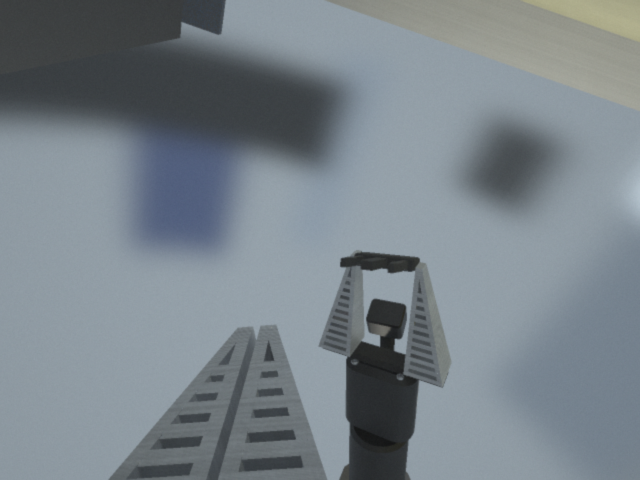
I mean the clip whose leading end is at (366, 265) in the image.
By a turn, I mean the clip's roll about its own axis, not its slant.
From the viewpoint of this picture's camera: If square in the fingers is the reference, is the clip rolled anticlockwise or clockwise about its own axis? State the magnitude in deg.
5.0° anticlockwise
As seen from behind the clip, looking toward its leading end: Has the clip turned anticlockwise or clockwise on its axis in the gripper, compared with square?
Clockwise
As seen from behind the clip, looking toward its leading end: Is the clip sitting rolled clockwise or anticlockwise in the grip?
Clockwise
